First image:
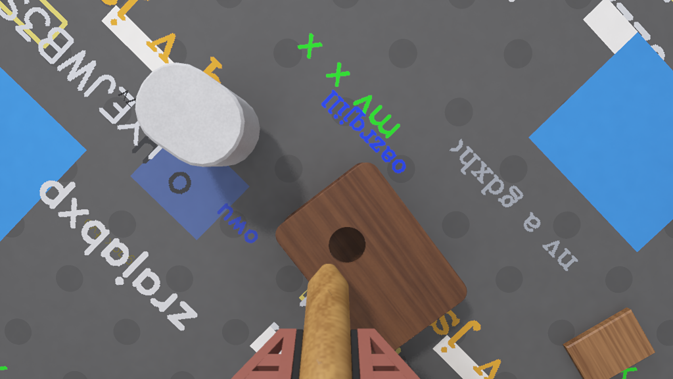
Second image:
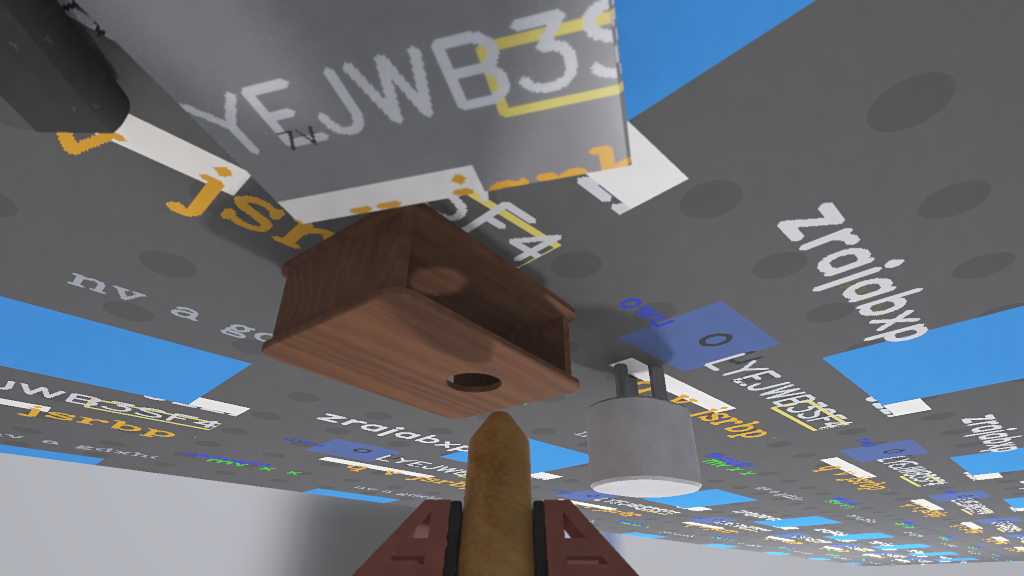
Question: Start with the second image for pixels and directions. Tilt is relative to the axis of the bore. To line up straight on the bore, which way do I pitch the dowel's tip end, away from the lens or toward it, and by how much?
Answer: Toward the lens, 28°

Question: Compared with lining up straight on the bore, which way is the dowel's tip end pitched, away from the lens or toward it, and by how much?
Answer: Away from the lens, 28°

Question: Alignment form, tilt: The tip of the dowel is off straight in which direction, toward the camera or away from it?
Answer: The tip is off straight by 28° away from the camera.

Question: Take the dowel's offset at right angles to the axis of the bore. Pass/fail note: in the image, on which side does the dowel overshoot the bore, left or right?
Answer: Right

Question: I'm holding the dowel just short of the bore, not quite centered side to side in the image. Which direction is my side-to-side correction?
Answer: Leftward.

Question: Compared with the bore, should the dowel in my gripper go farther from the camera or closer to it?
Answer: It should go farther from the camera.

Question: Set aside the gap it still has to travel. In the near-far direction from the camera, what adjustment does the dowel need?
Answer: Move it farther from the camera.
